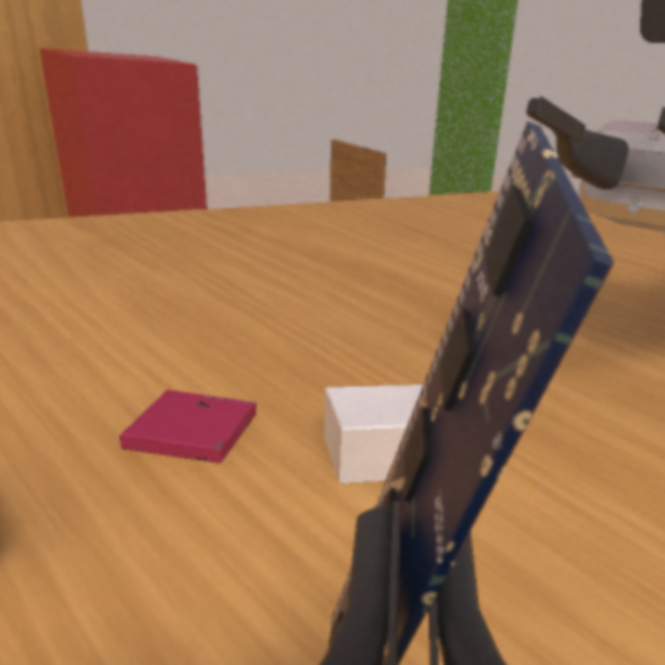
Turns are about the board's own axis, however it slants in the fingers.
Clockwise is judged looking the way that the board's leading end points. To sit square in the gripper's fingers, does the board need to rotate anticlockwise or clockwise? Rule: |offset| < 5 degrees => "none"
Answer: Anticlockwise

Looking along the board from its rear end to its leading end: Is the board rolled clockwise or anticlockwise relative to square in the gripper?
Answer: Clockwise

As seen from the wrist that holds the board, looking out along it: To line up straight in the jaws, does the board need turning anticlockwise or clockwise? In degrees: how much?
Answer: Anticlockwise, 19 degrees
